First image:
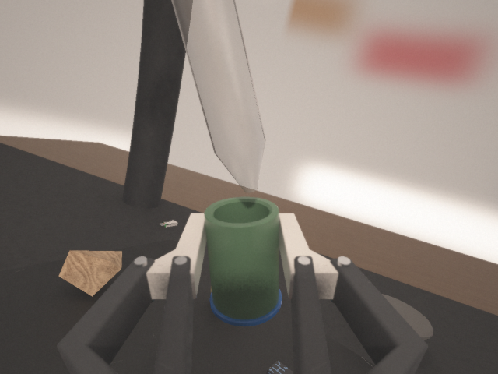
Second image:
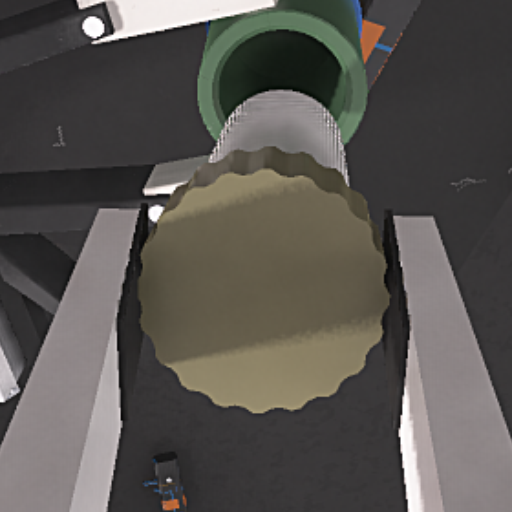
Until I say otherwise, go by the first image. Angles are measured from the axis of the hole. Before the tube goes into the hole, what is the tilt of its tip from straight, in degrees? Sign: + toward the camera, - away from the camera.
+2°

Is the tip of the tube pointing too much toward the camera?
Yes

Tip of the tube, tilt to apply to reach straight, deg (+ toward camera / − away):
-2°

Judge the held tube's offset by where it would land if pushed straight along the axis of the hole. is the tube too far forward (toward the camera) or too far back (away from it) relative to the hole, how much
too far forward, 1 mm

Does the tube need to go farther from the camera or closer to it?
Farther from the camera, by 1 mm.

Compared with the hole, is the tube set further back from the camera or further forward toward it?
Further forward

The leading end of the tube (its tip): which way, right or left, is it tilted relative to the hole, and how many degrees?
Right, 11°

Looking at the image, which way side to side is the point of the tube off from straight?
Right

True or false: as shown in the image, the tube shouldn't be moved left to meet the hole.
False

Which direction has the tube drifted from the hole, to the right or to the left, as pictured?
It has drifted to the right.
